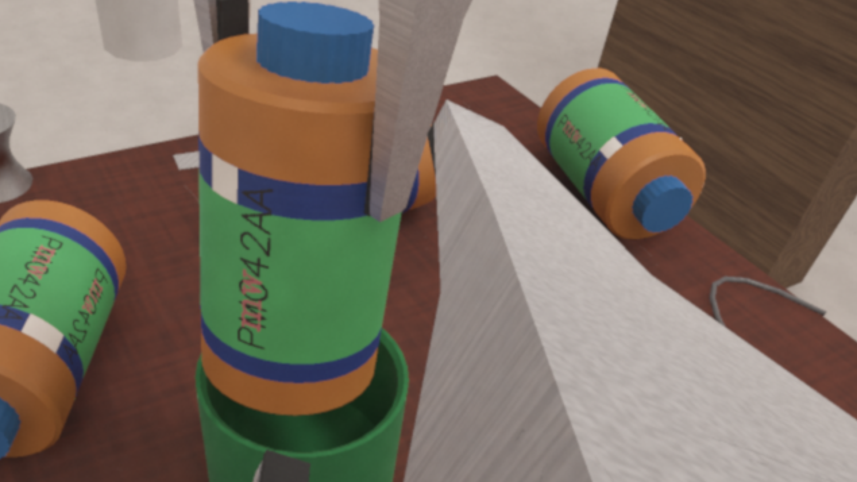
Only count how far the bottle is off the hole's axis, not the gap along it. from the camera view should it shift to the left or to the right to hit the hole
to the right
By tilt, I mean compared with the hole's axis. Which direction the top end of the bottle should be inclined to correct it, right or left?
It should be inclined to the left.
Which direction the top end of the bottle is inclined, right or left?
It is inclined to the right.
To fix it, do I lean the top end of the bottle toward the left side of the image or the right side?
Left side
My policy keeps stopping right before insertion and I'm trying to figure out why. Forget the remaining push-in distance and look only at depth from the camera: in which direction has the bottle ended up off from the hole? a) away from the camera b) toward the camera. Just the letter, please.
a
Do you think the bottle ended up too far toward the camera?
No
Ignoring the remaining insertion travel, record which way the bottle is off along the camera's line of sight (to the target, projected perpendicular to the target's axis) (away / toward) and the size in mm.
Away, 1.1 mm
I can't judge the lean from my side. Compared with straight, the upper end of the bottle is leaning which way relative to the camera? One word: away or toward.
away
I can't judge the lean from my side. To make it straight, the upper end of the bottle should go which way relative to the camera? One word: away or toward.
toward
